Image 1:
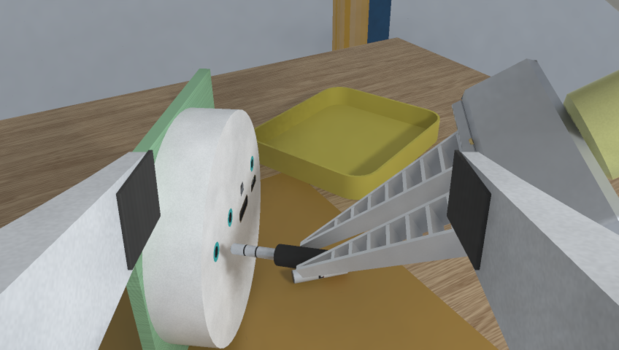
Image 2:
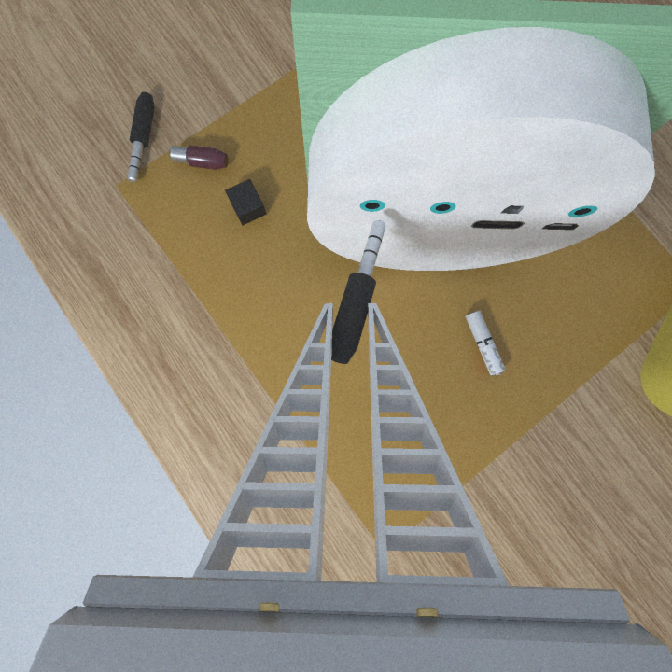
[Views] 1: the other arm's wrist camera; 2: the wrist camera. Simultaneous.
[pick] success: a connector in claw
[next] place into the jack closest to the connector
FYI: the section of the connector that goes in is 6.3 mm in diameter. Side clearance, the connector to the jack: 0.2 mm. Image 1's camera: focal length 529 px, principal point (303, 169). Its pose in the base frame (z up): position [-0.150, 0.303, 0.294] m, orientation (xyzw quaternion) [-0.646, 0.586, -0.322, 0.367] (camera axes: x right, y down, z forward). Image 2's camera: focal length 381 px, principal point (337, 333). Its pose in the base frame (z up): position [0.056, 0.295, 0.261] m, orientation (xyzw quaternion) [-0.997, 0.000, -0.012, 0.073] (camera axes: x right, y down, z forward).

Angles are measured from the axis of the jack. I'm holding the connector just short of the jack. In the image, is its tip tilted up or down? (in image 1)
Up
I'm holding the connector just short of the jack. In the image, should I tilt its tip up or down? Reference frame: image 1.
Down
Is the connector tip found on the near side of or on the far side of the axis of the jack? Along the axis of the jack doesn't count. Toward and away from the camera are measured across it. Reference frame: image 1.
Far side
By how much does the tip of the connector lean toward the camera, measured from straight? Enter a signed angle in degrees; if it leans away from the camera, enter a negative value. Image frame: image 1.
-18°
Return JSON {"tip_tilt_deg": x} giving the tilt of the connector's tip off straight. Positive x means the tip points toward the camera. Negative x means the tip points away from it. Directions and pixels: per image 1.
{"tip_tilt_deg": -18}
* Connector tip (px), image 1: (232, 248)
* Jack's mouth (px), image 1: (216, 251)
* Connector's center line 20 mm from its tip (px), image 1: (262, 252)
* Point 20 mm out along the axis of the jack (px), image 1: (250, 254)
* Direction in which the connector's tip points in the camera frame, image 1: [-0.91, -0.05, 0.42]
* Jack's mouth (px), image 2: (372, 205)
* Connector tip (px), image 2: (379, 223)
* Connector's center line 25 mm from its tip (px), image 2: (365, 270)
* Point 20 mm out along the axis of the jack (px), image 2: (372, 247)
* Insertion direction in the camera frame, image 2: [0.02, -0.99, 0.15]
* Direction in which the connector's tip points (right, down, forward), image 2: [0.28, -0.91, 0.30]
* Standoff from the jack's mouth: 8.6 mm
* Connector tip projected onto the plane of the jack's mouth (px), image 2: (379, 205)
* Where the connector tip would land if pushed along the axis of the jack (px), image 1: (217, 247)
